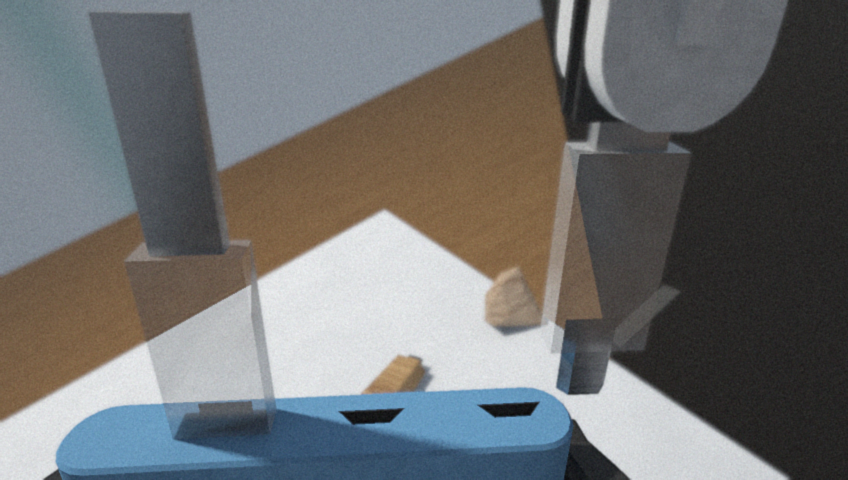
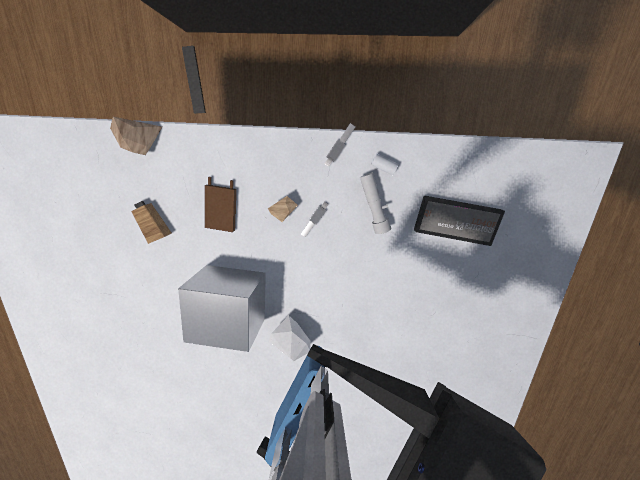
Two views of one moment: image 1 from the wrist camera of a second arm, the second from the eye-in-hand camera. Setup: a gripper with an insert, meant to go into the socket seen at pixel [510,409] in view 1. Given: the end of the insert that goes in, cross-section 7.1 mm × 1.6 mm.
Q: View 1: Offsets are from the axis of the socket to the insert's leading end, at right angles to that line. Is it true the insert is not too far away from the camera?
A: No

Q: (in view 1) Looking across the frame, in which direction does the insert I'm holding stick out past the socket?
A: To the right.

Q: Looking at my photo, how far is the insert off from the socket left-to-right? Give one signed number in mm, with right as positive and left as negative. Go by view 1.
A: +9.2 mm

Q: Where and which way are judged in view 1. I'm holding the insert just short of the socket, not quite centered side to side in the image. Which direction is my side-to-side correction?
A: Leftward.
